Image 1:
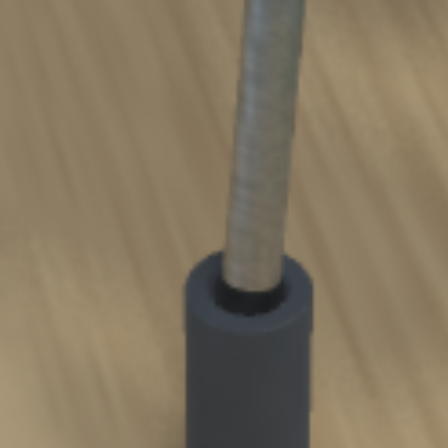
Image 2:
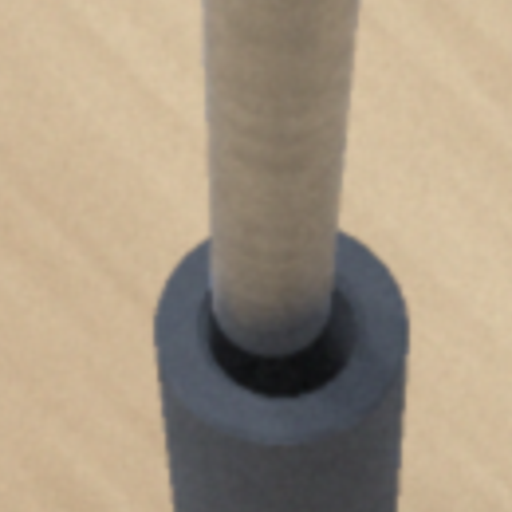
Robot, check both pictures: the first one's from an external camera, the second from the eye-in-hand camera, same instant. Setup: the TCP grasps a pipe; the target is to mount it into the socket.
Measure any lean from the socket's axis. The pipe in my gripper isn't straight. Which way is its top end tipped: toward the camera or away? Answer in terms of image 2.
Toward the camera.
